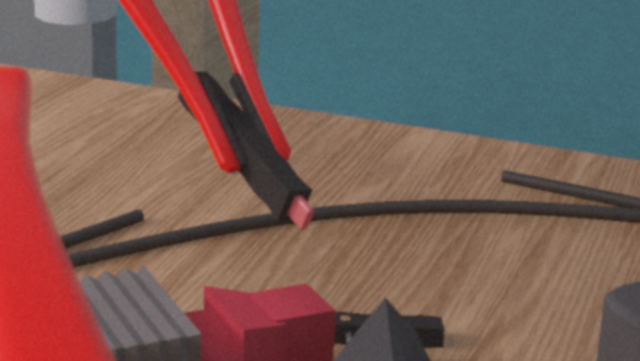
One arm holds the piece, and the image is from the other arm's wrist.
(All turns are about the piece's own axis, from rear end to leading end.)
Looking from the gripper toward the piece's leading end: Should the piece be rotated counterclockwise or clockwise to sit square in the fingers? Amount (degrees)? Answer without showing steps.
clockwise, 10°
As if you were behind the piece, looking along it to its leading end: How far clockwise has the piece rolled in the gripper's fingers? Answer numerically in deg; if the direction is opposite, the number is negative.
-10
